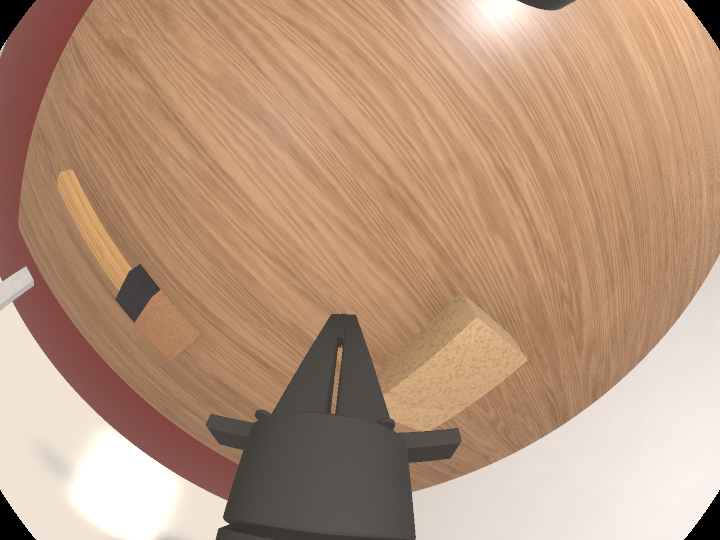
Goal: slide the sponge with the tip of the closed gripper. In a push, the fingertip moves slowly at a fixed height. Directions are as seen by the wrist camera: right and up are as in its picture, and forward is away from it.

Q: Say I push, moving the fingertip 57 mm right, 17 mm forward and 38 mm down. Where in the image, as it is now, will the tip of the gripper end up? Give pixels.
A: (432, 369)

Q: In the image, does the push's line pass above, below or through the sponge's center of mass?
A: Through it

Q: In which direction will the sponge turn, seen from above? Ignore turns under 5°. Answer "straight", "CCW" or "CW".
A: straight

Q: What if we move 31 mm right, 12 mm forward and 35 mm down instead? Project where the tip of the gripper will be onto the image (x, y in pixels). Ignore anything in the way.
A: (396, 369)

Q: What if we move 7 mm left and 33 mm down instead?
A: (331, 373)
